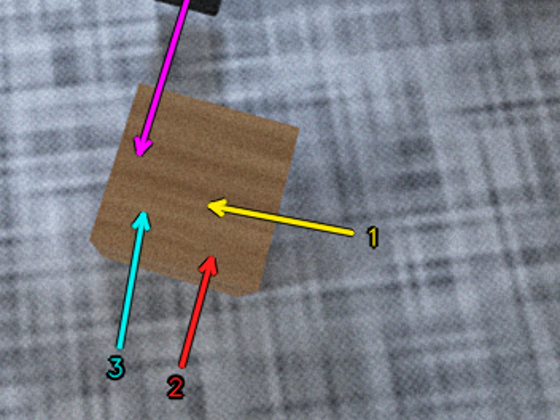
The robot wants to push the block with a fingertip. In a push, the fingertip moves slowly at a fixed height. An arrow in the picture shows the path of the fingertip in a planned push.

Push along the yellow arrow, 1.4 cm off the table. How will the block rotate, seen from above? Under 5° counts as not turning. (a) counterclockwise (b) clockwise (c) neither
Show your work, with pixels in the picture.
The push goes from (351, 232) to (210, 205).
In the picture, it goes mostly left.
The center of mass is at (192, 198). Projected to the push's height, it's at (191, 202).
The push's line passes through the center of mass.
Pushing left, through the center of mass, slides it with almost no turn.
Answer: c
